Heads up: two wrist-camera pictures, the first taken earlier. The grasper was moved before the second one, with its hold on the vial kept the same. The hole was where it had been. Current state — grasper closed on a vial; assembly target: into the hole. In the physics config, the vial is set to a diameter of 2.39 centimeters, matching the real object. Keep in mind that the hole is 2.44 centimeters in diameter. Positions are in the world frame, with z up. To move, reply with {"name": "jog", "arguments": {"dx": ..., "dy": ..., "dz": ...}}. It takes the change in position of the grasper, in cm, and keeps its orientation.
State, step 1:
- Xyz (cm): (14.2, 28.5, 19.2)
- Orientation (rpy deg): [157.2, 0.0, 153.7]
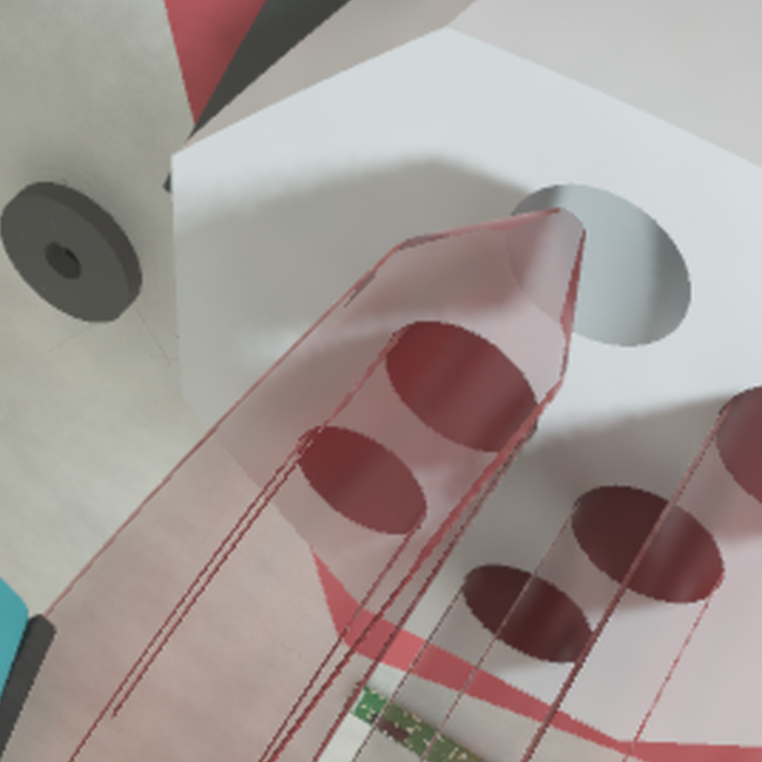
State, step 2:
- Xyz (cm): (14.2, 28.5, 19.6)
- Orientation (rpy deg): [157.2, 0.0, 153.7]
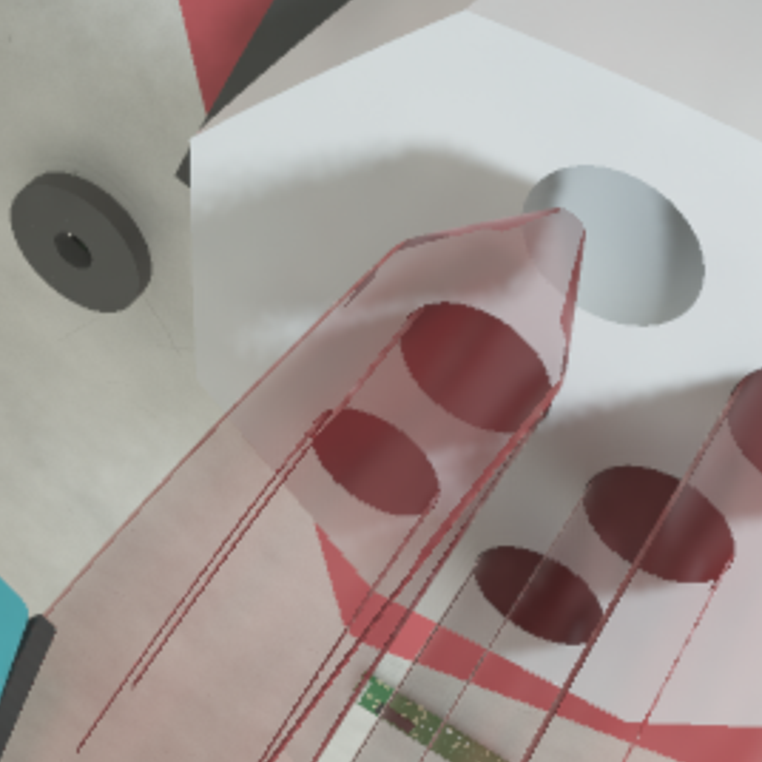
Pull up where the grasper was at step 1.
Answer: (14.2, 28.5, 19.2)
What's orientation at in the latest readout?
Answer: [157.2, 0.0, 153.7]
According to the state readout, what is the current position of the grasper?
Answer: (14.2, 28.5, 19.6)
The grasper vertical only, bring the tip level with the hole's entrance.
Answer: {"name": "jog", "arguments": {"dx": 0.0, "dy": 0.0, "dz": -0.6}}
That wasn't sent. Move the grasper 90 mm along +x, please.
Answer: {"name": "jog", "arguments": {"dx": 9.0, "dy": 0.0, "dz": 0.0}}
